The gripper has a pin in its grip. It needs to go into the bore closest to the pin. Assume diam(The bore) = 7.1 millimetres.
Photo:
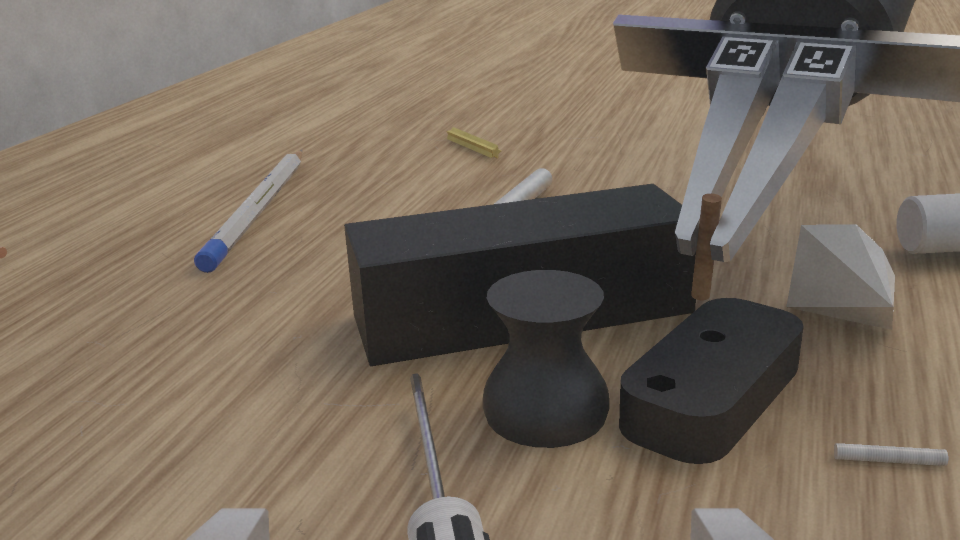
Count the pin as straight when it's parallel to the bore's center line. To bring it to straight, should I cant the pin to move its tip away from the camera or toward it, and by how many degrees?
Tip toward the camera, 7°
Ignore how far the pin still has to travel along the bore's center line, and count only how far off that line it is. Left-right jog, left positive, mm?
-4.2 mm
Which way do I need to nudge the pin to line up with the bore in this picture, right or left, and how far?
Right, 4.2 mm
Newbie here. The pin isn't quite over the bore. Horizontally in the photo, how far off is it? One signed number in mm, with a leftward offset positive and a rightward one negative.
+4.2 mm
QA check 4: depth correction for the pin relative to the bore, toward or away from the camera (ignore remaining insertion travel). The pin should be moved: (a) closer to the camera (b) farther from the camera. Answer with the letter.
b
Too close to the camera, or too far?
Too close.
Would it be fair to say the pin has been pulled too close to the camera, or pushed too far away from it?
pulled
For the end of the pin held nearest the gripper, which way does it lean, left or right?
right
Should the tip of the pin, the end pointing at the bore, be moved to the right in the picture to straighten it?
Yes
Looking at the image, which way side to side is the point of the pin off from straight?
Left
